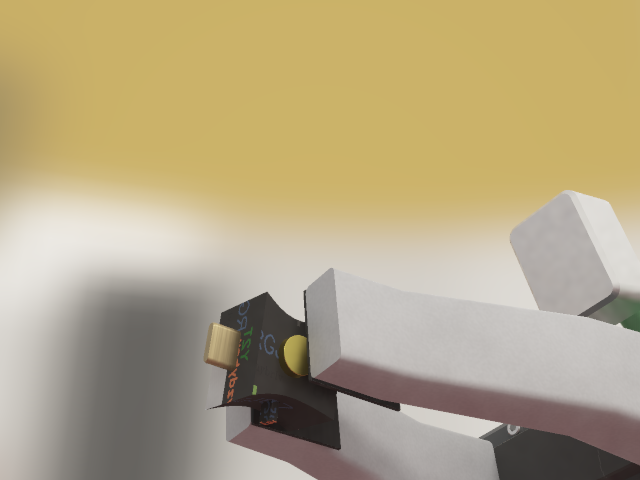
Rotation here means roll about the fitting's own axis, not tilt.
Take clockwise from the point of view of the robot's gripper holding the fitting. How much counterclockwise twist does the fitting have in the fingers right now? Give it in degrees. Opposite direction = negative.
16
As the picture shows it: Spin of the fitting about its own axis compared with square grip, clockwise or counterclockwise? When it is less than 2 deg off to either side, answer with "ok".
clockwise
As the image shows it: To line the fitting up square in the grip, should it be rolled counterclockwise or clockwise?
counterclockwise
